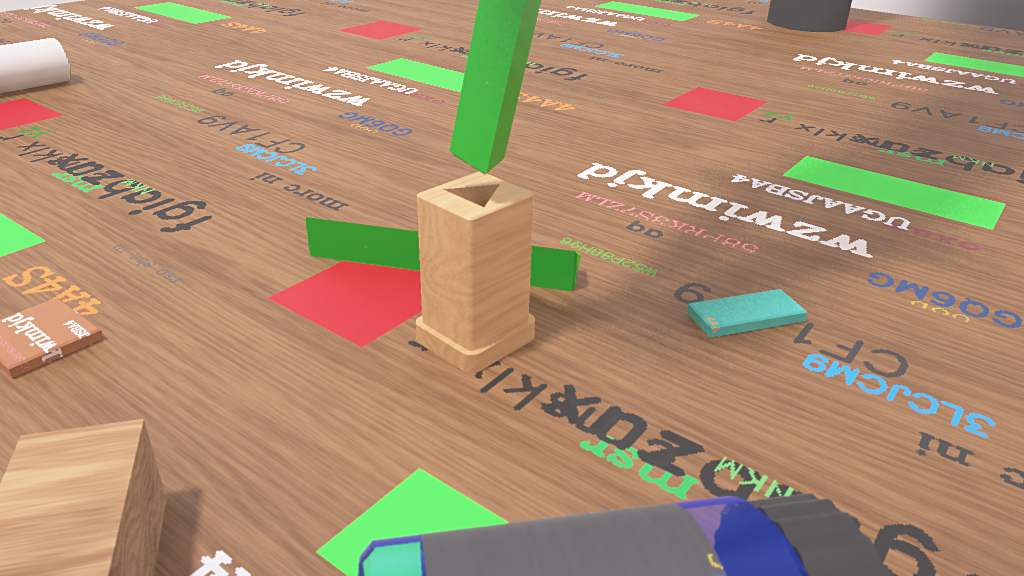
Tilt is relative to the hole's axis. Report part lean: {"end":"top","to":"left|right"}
{"end":"top","to":"right"}
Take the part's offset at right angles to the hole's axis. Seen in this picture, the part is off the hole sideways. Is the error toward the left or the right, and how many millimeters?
Toward the right, 1.0 mm
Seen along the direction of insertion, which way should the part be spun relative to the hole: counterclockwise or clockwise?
It should be spun counterclockwise.
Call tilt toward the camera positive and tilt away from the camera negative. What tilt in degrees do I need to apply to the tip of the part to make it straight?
-2°
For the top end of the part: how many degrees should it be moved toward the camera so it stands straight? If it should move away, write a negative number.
+2°
